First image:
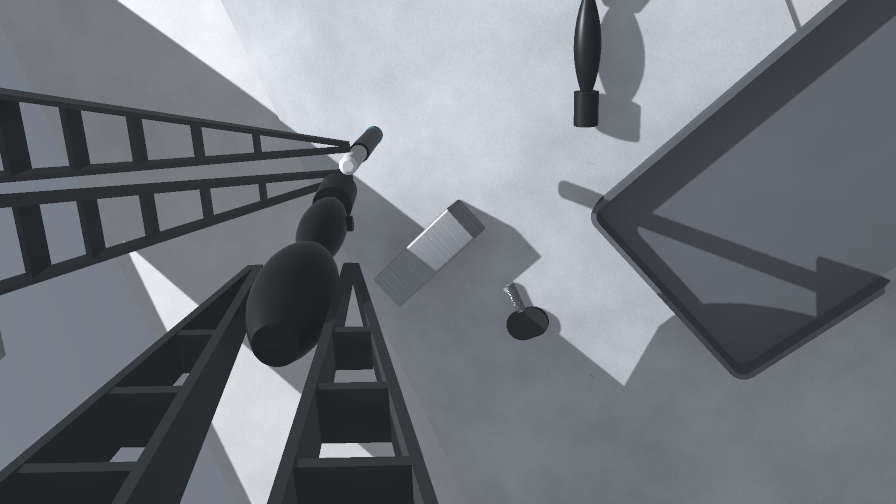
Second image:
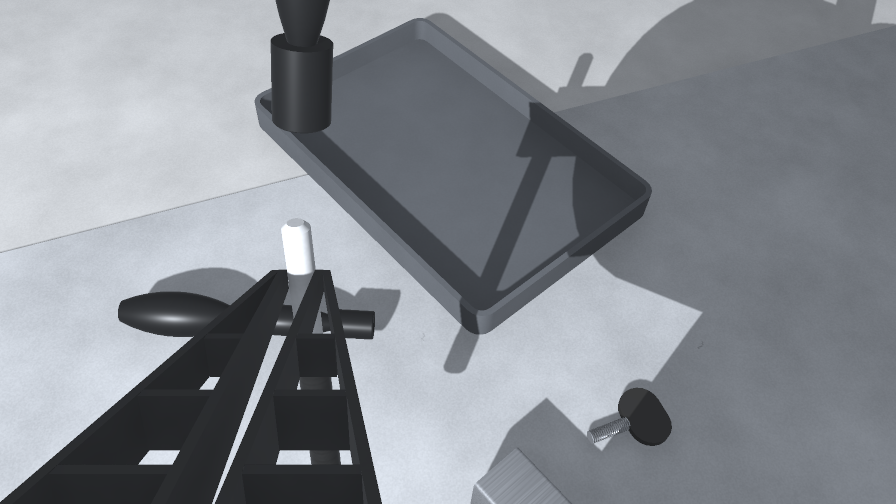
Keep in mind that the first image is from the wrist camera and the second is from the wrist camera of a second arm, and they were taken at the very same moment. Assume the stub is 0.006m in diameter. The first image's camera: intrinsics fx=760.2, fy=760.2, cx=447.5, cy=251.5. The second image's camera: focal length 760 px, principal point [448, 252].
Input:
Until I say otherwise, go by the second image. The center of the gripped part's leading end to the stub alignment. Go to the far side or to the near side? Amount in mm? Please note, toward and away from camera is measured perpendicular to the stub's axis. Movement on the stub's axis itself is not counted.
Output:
Far side, 1.1 mm
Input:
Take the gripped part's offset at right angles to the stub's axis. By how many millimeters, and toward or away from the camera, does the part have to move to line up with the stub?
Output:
1.1 mm away from the camera.
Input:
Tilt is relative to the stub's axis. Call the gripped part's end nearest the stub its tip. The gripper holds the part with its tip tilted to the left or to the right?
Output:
The tip is tilted to the left.
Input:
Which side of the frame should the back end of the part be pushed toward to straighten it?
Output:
Left
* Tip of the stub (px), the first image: [347, 166]
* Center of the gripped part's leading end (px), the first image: [338, 190]
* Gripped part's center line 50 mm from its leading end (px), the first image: [313, 251]
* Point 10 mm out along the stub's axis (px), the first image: [343, 171]
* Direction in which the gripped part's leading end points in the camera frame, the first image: [-0.02, -0.36, 0.93]
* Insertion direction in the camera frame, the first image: [0.00, -0.26, 0.97]
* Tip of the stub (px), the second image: [295, 222]
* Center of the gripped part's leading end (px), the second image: [301, 121]
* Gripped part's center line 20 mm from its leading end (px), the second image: [302, 14]
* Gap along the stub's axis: 22.3 mm
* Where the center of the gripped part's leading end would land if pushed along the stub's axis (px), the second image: [313, 223]
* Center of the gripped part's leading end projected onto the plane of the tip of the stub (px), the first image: [347, 177]
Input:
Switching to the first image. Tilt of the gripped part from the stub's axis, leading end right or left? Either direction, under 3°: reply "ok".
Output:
ok
